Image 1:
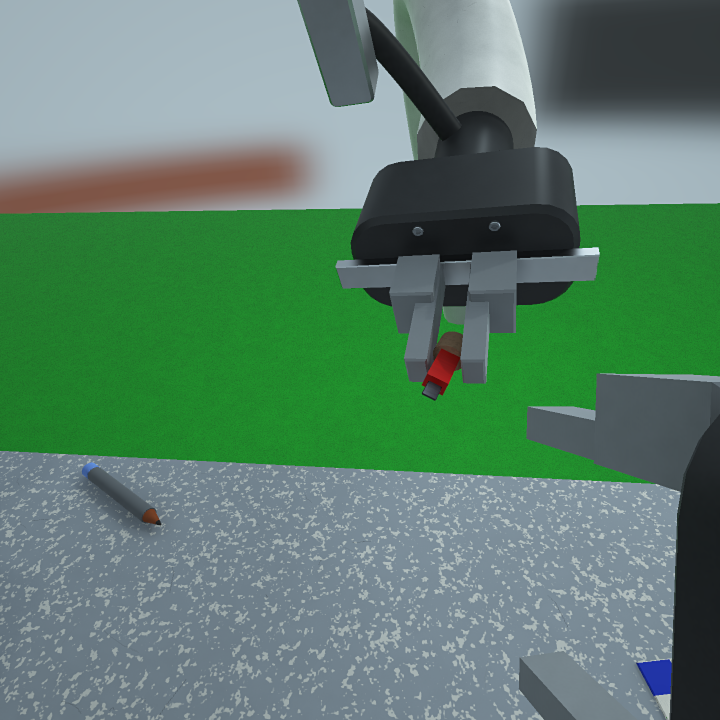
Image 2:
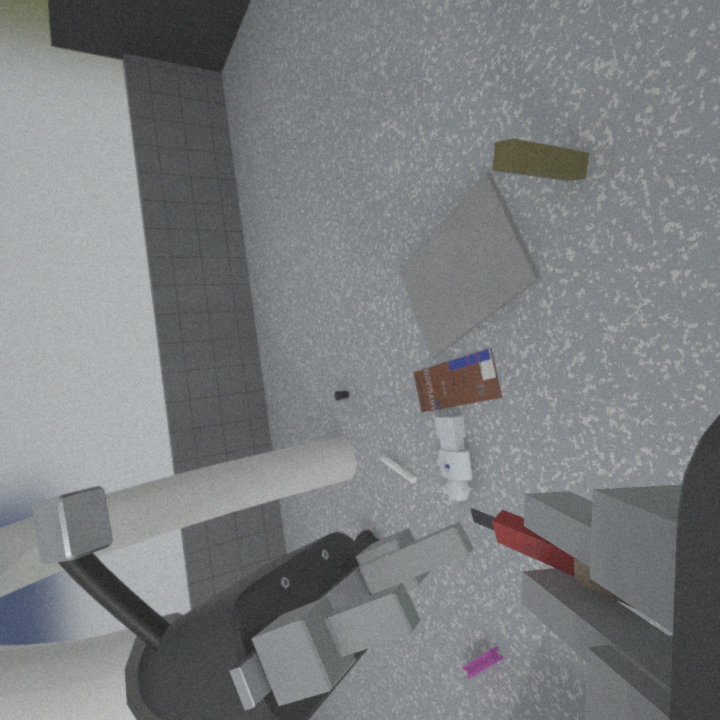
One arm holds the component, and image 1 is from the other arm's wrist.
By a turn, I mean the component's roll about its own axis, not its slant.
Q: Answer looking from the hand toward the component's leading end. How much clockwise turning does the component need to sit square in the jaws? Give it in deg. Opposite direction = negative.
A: 26.2
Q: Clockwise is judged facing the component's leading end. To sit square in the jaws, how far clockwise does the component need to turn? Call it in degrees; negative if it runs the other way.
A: -26.2
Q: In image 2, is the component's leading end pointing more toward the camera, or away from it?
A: away
